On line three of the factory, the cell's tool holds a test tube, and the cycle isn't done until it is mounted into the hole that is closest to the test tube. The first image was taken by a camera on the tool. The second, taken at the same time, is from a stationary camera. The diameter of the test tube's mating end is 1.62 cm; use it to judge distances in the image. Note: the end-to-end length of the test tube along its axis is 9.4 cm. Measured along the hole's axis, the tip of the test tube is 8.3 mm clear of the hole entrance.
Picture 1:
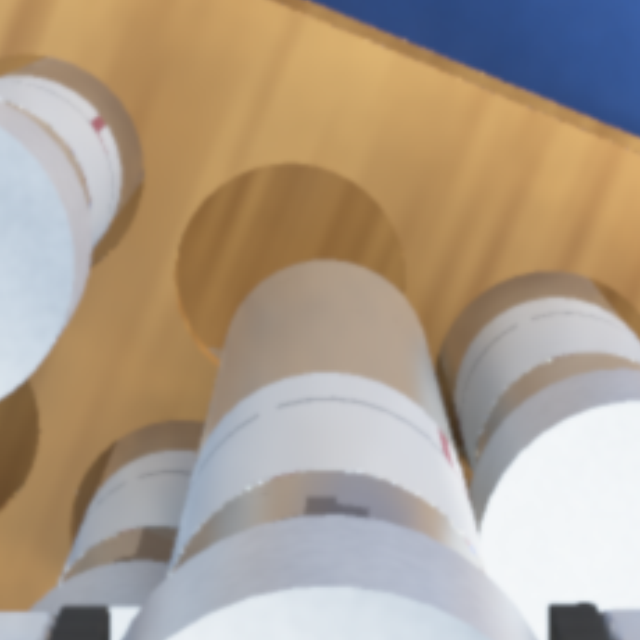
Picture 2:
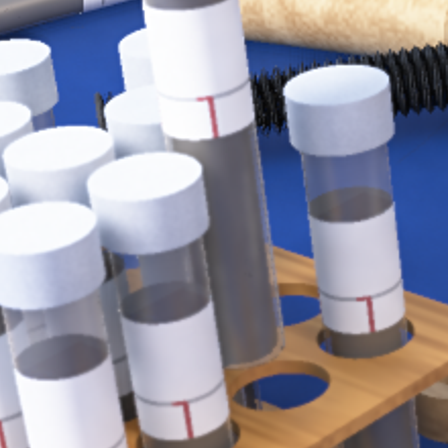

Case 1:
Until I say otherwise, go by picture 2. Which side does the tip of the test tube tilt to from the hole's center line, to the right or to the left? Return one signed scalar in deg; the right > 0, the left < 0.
0
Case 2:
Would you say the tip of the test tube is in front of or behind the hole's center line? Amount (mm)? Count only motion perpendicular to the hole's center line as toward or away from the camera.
In front, 0.2 mm
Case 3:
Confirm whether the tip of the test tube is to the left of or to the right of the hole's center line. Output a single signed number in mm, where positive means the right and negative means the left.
-6.0
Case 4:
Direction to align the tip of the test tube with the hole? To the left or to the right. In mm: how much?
Right, 6.0 mm
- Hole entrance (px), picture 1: (289, 278)
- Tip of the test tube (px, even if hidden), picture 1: (325, 358)
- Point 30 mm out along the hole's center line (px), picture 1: (283, 343)
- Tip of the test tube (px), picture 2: (242, 351)
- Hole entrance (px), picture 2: (279, 384)
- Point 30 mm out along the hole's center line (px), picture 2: (259, 241)
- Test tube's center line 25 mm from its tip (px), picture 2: (224, 230)
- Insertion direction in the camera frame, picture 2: [0.10, 0.88, 0.47]
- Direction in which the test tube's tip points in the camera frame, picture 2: [0.10, 0.88, 0.47]
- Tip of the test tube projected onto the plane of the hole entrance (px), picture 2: (248, 390)
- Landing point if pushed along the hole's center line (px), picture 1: (325, 339)
